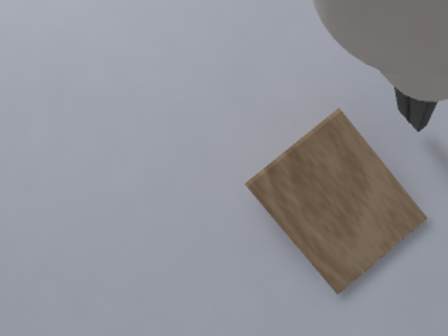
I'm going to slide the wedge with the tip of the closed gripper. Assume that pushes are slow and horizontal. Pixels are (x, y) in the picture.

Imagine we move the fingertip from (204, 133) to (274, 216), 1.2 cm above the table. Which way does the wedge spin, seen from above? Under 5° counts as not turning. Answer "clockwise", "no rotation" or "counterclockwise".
counterclockwise
